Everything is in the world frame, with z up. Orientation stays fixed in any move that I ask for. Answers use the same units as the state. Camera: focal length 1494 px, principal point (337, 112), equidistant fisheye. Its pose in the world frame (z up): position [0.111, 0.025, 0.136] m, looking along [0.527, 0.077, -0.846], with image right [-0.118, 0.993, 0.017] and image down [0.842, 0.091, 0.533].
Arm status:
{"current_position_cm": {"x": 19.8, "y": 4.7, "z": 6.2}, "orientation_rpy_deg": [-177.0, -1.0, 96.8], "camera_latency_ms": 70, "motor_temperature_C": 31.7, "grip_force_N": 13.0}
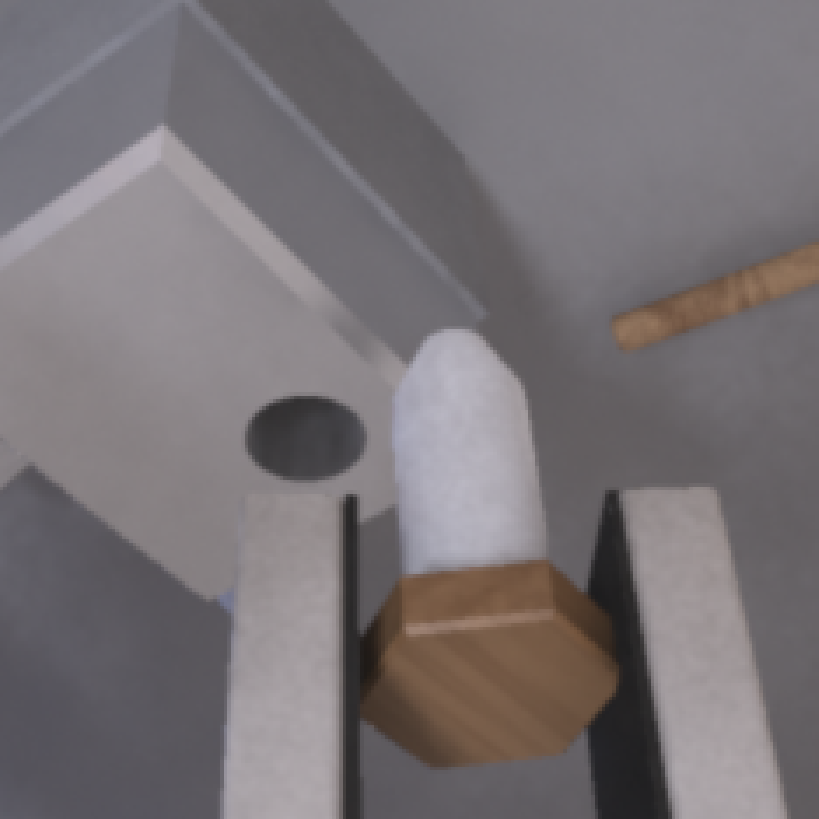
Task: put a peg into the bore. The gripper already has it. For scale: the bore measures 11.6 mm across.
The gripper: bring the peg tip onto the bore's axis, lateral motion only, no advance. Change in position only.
{"x": 1.4, "y": -1.2, "z": 0.0}
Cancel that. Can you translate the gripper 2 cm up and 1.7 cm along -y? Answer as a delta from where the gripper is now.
{"x": 0.0, "y": -1.7, "z": 2.0}
